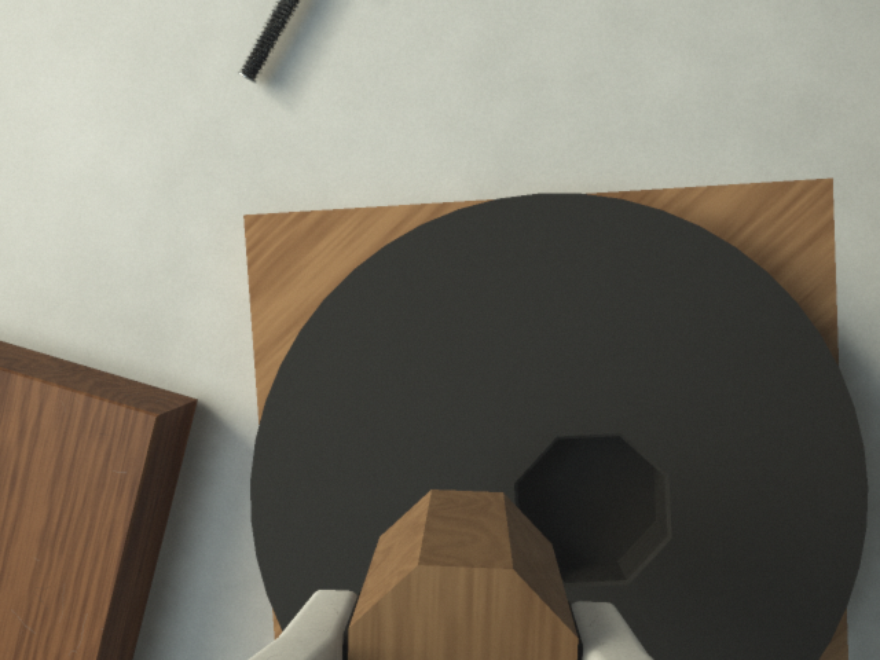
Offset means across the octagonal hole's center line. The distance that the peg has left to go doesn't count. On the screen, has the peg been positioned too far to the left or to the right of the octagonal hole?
It has been positioned too far to the left.
